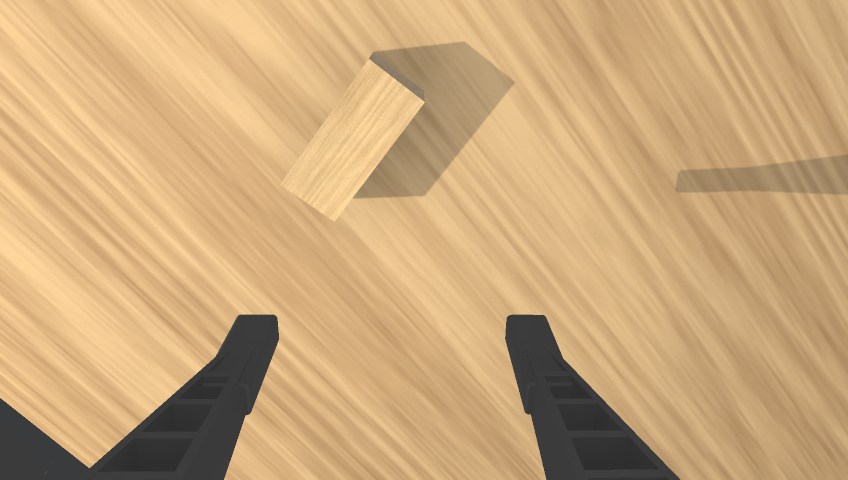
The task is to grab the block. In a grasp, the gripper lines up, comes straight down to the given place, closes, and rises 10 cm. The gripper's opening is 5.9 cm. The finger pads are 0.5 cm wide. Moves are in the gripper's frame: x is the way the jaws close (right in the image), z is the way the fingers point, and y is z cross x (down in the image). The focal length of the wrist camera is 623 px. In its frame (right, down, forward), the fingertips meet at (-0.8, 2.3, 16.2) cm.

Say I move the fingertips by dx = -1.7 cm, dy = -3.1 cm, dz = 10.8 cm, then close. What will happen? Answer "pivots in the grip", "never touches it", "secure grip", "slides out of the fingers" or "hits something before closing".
secure grip
